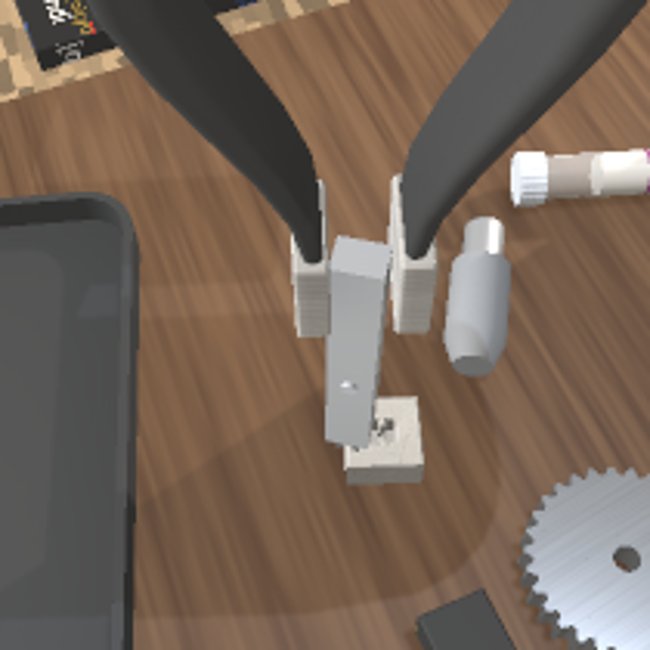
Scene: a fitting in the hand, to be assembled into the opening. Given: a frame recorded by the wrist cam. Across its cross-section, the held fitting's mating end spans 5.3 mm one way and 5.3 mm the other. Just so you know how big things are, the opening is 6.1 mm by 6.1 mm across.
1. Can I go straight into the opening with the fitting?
Not yet. Turn the fitting 15° counterclockwise, as seen from its rear end. Shift the fitting 0.75 cm right and 0.36 cm away from the camera. Then guide it straight in.
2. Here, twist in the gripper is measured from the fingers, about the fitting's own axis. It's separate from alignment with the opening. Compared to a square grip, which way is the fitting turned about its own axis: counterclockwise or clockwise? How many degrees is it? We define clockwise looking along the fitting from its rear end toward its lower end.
Can't tell exactly from this view: somewhere between 39° clockwise and 4° clockwise. I'd look again from closer, or from another side.
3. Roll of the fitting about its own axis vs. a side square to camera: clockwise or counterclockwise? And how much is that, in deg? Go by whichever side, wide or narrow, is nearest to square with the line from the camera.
Unclear from this view: probably between 29° clockwise and 6° counterclockwise. I'd look again from closer, or from another side.
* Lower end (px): [349, 441]
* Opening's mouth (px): [382, 430]
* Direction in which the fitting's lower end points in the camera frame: [0.05, 0.51, 0.86]
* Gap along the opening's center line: 0.06 cm
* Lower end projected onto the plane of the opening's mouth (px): [349, 442]
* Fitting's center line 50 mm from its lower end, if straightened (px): [350, 322]
